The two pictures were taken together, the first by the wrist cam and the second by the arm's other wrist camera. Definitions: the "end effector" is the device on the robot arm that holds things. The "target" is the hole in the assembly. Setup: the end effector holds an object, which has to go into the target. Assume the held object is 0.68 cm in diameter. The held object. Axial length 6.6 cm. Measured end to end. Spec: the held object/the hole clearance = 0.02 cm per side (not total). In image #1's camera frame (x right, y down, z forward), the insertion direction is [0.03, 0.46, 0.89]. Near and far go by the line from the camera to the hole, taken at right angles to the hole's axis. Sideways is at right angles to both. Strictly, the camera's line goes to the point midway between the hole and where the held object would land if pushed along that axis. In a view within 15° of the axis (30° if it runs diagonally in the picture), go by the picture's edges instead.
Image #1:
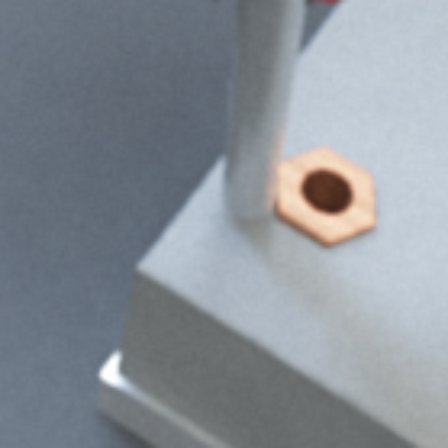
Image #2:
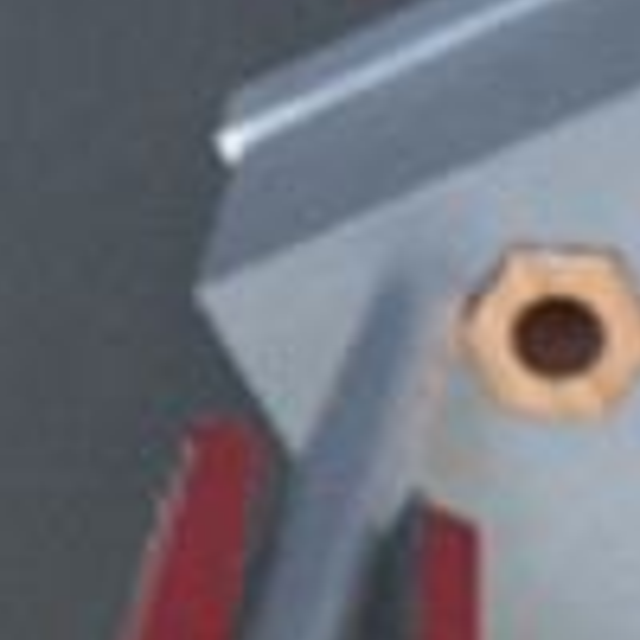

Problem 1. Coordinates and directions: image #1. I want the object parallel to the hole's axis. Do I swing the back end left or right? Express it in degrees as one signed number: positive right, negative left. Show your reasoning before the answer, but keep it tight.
Tip at [248, 195]
30 mm back along its center line: [267, 34]
If it were straight, that would be at [297, 35]
The difference has a component of 27.6 px left
At about 9.61 px/mm, that's 27.6 / 9.61 = 2.9 mm
Its back end leans asin(2.9 / 30) = 6° that way, so its tip points right
Answer: 6
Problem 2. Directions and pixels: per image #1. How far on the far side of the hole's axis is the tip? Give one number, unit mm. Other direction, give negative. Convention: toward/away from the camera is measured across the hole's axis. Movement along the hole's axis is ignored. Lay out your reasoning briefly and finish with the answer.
Image #1: tip at [248, 195], hole at [327, 191]
Image #2: tip at [420, 293], hole at [558, 338]
Let g be the gap along the axis, d the offset away from image #1's camera, and s the offset to the right in image #1
s ≈ -9.1 mm
In image #1 it looks -4.2 mm out along the axis: 0.6 g + 0.8 d + 0.04 s = -4.2
In image #2 it looks -3.0 mm out along the axis: 0.45 g - 0.57 d + 0.69 s = -3.0
Solving: g = 0.6 mm, d = -5.3 mm
Answer: -5.3
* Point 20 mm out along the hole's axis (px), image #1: [366, 92]
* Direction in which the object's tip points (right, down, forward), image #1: [0.14, 0.46, 0.88]
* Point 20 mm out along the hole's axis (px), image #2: [555, 475]
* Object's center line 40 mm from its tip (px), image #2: [319, 560]
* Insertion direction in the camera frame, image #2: [0.05, -0.53, 0.85]
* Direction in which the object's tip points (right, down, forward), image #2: [0.14, -0.48, 0.87]
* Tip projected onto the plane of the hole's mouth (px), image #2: [420, 290]
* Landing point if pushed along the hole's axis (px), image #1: [247, 197]
